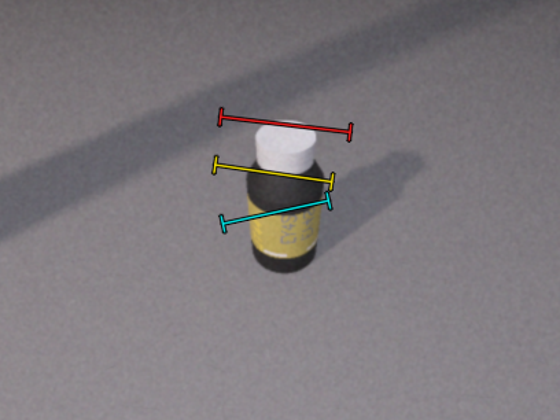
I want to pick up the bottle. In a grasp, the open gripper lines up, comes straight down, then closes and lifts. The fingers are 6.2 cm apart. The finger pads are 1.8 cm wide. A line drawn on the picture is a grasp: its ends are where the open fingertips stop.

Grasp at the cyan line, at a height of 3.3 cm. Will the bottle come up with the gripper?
Yes.
